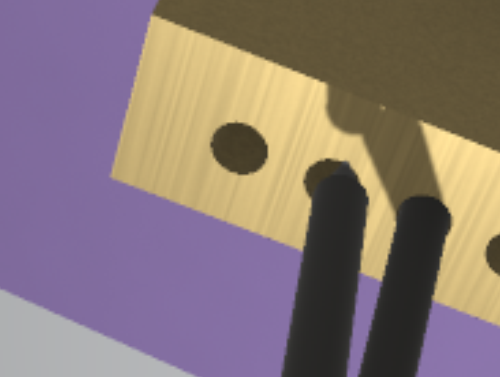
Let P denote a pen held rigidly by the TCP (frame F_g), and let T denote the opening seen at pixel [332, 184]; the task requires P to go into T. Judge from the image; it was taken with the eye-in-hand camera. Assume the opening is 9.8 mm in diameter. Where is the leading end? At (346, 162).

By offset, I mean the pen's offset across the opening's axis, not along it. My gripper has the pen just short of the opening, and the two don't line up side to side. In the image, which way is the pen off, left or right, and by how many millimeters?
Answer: Right, 1 mm

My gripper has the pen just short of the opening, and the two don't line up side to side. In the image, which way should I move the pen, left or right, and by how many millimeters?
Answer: Left, 1 mm

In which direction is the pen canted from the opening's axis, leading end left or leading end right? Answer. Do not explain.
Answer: Left

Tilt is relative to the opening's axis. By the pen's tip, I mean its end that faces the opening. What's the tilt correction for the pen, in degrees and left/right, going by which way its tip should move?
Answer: 4° right

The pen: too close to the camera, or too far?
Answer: Too close

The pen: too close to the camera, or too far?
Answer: Too close

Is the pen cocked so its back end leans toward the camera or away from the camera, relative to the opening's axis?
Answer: Toward

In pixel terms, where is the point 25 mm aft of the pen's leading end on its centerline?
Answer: (334, 243)

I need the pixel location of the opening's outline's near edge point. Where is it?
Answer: (339, 160)

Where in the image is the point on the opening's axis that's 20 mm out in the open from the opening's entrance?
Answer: (311, 253)

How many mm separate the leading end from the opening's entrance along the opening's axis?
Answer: 9 mm

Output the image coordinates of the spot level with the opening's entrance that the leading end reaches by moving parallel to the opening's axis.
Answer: (354, 134)

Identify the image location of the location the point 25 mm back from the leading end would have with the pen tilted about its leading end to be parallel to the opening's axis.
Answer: (319, 253)
